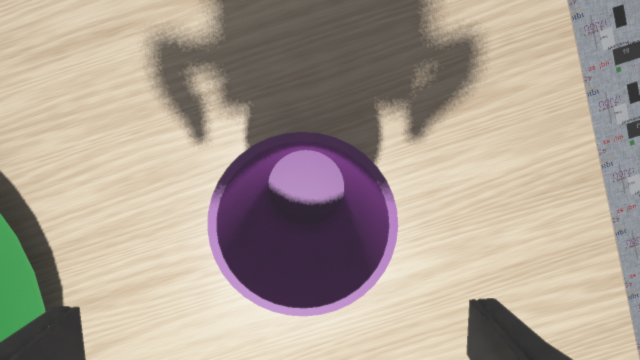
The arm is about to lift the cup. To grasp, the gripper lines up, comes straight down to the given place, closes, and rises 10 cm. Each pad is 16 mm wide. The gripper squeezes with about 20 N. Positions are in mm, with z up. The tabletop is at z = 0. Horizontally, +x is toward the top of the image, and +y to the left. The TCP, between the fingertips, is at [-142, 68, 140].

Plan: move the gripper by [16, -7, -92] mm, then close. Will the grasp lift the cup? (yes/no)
yes
